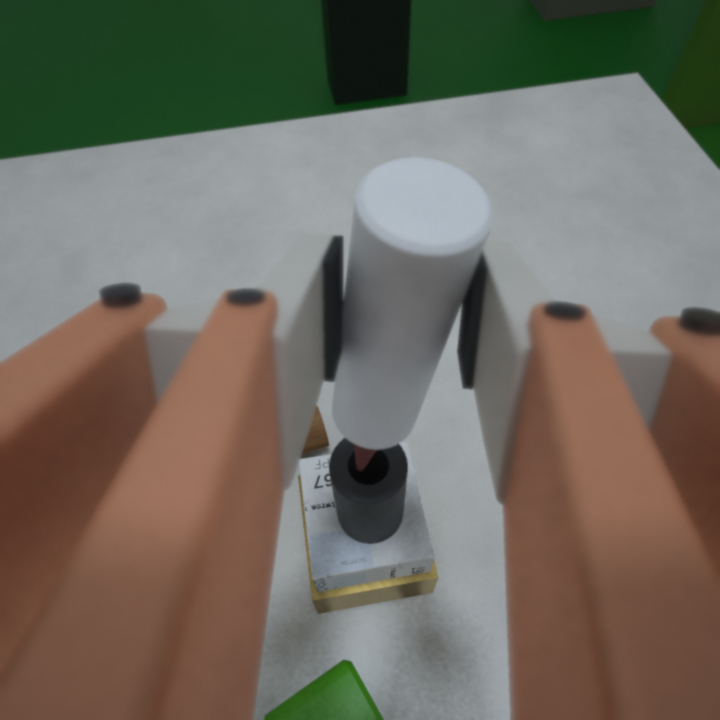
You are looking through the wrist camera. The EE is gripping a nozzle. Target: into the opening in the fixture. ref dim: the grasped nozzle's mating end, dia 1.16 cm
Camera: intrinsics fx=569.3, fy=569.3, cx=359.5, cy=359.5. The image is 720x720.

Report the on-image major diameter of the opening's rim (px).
42 px
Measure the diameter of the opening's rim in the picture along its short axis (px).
39 px
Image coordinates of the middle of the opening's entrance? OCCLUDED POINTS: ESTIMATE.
(368, 465)
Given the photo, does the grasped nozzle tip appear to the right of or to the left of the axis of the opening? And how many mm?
Left, 2.4 mm
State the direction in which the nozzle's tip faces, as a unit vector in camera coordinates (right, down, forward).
[-0.09, 0.55, 0.83]
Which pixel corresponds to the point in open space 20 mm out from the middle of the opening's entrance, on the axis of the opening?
(367, 435)
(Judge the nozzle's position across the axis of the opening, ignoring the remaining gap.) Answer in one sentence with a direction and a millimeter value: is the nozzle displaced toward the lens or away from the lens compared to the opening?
It is displaced 1.0 mm toward the lens.
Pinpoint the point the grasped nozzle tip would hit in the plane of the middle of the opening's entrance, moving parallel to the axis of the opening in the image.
(360, 468)
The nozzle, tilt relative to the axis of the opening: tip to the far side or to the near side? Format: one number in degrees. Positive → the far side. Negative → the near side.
+1
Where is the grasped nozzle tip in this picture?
(360, 466)
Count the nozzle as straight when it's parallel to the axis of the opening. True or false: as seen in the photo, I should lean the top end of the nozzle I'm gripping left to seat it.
True
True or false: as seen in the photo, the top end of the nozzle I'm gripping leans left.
False
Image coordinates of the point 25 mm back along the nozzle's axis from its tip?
(369, 429)
